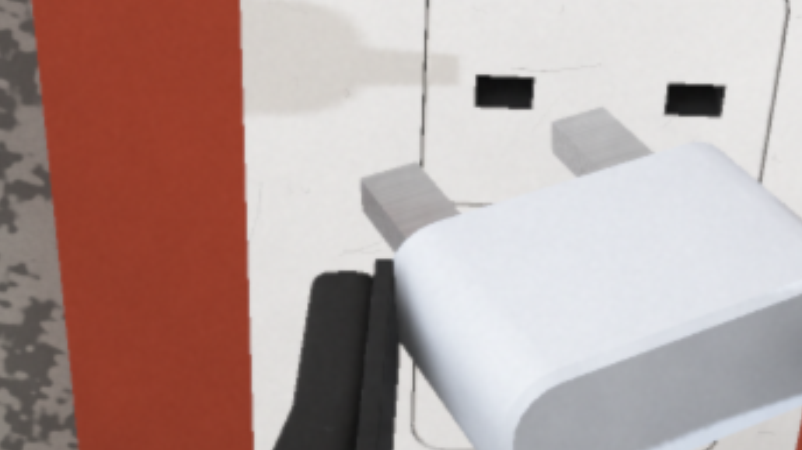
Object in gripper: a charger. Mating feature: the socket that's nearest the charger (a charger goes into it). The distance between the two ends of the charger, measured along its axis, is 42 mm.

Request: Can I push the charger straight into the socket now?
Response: No. Tilt the charger's back end 26.2 deg to the left, pivoting on its leading end. Twist it 4.6 deg clockwise, as seen from its back end. Move the charger 13.1 mm to the right and 3.5 mm away from the viewer. Then push it straight in.
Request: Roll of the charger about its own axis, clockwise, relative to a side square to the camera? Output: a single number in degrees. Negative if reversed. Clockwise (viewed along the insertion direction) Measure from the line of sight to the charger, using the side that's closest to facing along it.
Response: +33.0
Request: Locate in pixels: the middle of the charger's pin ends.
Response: (483, 155)
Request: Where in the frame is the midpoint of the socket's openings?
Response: (599, 96)
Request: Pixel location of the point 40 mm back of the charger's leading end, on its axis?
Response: (689, 376)
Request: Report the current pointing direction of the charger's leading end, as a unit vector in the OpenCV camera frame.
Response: [-0.46, -0.41, 0.79]
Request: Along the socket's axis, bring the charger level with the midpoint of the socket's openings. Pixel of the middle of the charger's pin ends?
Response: (483, 77)
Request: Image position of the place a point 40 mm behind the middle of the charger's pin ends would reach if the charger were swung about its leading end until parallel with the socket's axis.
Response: (483, 425)
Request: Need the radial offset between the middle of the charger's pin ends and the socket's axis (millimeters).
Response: 13.6 mm
